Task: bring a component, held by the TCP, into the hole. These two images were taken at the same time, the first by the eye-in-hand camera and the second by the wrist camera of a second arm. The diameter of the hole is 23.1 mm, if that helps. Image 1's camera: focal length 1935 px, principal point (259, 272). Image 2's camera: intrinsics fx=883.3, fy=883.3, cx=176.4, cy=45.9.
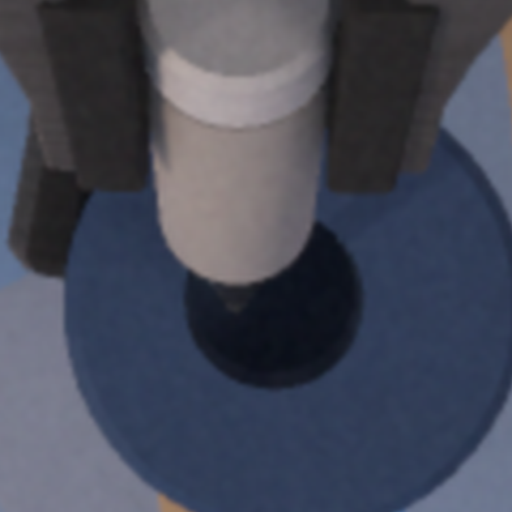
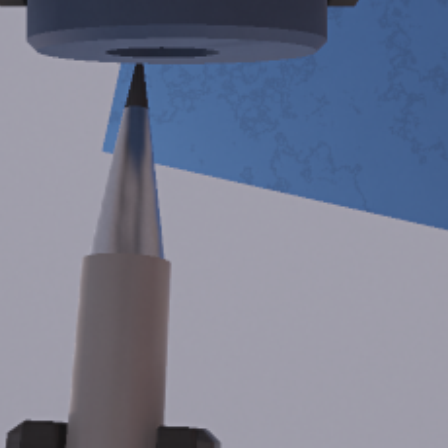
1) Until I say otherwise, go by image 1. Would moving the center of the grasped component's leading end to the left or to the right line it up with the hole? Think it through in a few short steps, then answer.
Leading end at (235, 306), hole at (274, 299)
Gap along the axis ≈ 2.2 mm
Pushed straight in, it lands at (236, 305)
Its miss has a component of 38.2 px to the left
Scale that way ≈ 7.82 px/mm
Offset = 38.2 / 7.82 = 4.9 mm
So: right
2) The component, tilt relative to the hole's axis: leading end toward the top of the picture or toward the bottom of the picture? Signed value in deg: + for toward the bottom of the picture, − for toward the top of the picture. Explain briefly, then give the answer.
Leading end at (235, 306)
50 mm back along its center line: (236, 177)
If it were straight, that would be at (231, 336)
The difference has a component of 158.4 px toward the top of the picture
At about 9.86 px/mm, that's 158.4 / 9.86 = 16.1 mm
Its tail end leans asin(16.1 / 50) = 19° that way, so its leading end points toward the bottom of the picture
So: 19
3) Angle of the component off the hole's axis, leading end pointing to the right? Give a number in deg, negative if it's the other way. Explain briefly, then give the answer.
Leading end at (235, 306)
50 mm back along its center line: (236, 177)
If it were straight, that would be at (231, 336)
The difference has a component of 5.8 px to the right
At about 9.86 px/mm, that's 5.8 / 9.86 = 0.6 mm
Its tail end leans asin(0.6 / 50) = 1° that way, so its leading end points to the left
So: -1
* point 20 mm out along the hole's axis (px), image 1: (275, 309)
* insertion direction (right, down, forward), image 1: [0.00, -0.04, 1.00]
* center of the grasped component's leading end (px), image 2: (139, 64)
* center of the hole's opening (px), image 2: (162, 52)
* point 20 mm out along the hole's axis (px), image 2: (162, 153)
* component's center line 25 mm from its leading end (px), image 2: (131, 185)
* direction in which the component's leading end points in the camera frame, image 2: [0.04, -0.91, 0.41]
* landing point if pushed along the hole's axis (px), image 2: (139, 53)
